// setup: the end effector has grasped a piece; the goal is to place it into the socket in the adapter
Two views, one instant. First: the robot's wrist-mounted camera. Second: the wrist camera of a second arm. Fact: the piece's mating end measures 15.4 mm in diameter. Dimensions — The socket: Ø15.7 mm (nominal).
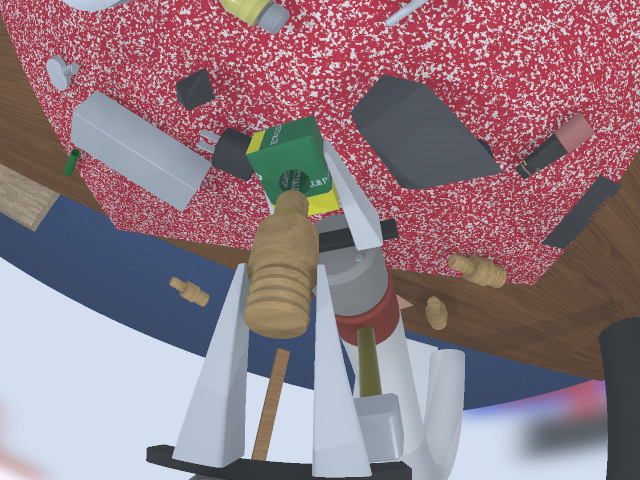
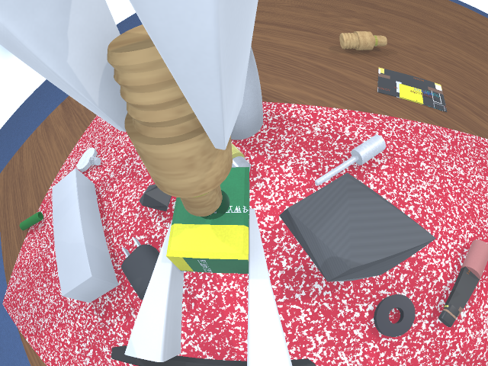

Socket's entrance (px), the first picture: (294, 183)
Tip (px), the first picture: (292, 200)
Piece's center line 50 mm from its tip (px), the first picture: (280, 287)
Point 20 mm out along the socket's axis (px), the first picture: (290, 210)
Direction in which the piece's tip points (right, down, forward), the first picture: [0.03, -0.72, 0.69]
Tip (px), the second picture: (203, 201)
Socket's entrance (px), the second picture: (211, 203)
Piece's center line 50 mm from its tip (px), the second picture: (170, 91)
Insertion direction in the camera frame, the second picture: [0.03, 0.58, 0.81]
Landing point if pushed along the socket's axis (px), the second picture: (206, 211)
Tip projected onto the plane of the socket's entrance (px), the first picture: (294, 190)

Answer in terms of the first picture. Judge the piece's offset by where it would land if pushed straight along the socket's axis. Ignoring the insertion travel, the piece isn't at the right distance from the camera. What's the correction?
Bring it closer to the camera.

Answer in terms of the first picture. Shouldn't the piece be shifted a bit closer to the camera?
Yes

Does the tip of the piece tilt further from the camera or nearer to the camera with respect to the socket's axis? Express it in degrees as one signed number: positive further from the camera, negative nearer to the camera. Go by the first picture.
0

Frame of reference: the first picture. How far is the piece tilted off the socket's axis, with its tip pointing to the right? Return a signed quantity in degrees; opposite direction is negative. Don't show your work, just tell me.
+1

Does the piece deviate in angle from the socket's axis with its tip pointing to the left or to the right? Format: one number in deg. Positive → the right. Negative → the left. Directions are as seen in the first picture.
+1

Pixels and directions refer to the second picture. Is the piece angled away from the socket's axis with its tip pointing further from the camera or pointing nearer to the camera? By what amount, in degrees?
Nearer, 1 degree

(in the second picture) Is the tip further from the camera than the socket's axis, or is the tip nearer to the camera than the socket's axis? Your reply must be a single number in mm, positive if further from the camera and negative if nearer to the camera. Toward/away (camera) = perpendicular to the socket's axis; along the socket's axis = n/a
-3.4
